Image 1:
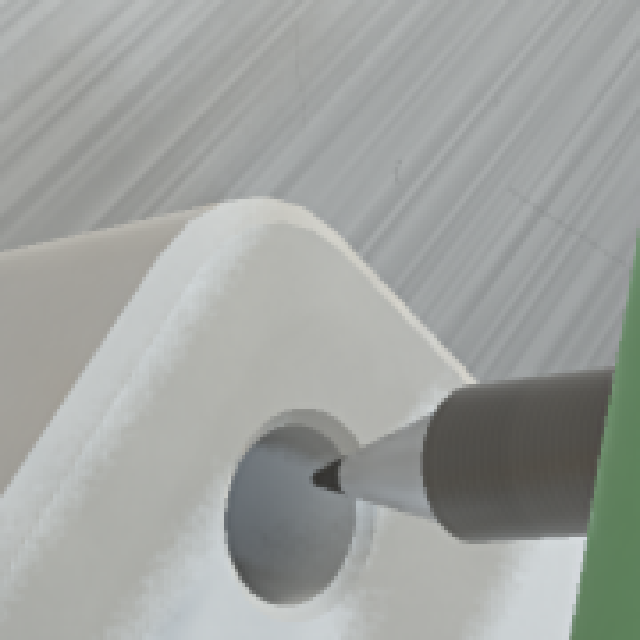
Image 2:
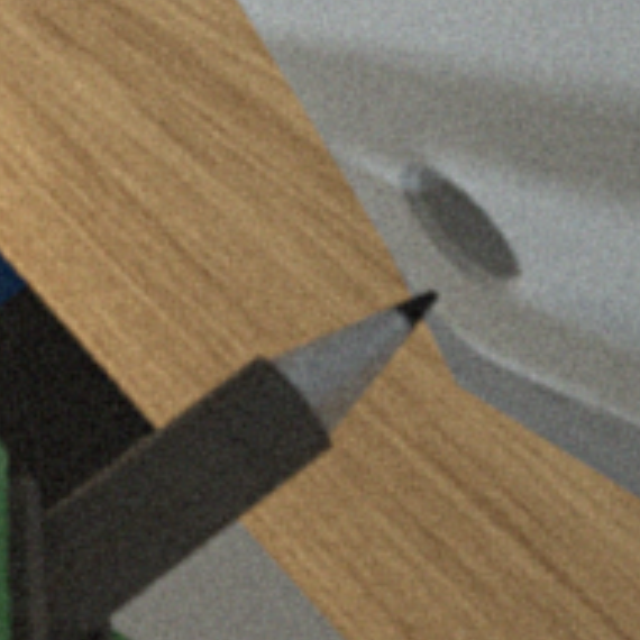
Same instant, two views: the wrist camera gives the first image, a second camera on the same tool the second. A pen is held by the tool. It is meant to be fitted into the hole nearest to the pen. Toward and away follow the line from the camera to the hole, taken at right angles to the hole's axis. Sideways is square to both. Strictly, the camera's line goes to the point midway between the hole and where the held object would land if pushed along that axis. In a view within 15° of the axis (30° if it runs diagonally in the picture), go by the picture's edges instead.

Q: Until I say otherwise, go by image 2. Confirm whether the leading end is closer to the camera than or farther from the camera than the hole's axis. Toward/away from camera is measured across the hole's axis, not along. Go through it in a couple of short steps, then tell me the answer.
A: Image 2: leading end at (434, 293), hole at (459, 230)
Image 1: leading end at (317, 478), hole at (301, 513)
Let g be the gap along the axis, d the offset away from image 2's camera, and s the offset downward in image 2
s ≈ 2.4 mm
In image 2 it looks 4.2 mm out along the axis: 0.93 g + 0.36 d = 4.2
In image 1 it looks -1.8 mm across the axis (down is positive): -0.99 d - 0.15 s = -1.8
Solving: g = 4.0 mm, d = 1.5 mm
=> Farther
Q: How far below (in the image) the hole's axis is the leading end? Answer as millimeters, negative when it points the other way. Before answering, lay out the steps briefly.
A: Leading end at (434, 293), hole at (459, 230)
Gap along the axis ≈ 4.0 mm
Pushed straight in, it lands at (477, 261)
Its miss has a component of 35.6 px down in the image
Scale that way ≈ 14.81 px/mm
Offset = 35.6 / 14.81 = 2.4 mm
=> 2.4
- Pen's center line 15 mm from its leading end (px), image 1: (502, 460)
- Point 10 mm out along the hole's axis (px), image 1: (417, 503)
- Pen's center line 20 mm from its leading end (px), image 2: (214, 460)
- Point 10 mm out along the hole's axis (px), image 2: (351, 312)
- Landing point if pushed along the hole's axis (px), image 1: (272, 482)
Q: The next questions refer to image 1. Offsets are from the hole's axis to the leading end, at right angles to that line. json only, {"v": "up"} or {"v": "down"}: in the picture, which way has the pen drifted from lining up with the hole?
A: {"v": "up"}
